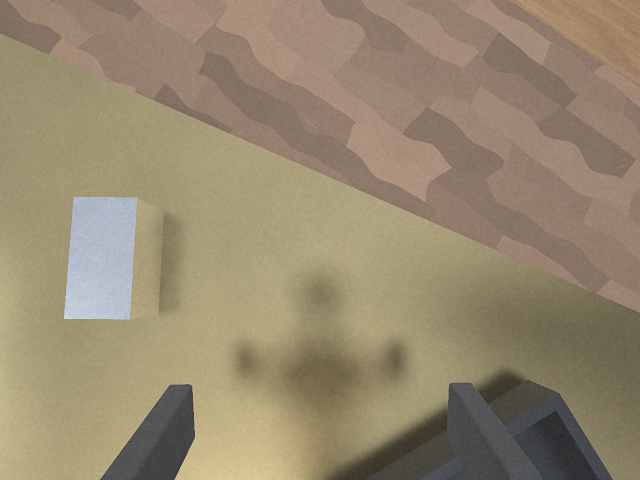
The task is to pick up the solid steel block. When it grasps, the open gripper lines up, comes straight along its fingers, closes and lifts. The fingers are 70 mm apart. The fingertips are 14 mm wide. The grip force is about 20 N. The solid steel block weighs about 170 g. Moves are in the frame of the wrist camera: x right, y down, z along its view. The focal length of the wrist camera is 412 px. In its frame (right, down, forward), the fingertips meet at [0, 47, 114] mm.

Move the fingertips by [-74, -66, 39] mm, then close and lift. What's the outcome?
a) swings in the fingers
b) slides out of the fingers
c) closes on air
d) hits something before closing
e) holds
e

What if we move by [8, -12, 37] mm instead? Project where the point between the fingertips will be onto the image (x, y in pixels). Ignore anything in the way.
[342, 335]

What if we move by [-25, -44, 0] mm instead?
[230, 250]
